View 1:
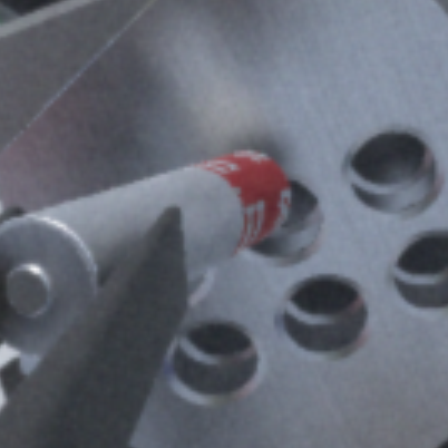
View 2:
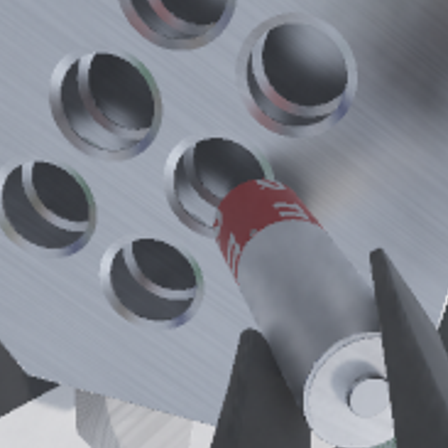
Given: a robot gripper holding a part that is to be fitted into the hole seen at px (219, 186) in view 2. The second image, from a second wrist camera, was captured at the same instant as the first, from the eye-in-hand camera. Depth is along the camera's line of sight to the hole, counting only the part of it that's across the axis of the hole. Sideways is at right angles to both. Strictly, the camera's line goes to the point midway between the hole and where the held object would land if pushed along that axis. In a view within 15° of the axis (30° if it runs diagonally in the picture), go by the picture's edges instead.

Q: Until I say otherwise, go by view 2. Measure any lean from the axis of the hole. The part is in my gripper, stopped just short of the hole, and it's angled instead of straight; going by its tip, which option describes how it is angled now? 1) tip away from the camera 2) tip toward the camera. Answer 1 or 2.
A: 1
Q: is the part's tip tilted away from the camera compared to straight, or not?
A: yes
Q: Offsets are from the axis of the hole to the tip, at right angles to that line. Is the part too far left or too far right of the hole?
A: right
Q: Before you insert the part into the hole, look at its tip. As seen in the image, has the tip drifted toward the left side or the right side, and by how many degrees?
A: The left side, 20.0 degrees
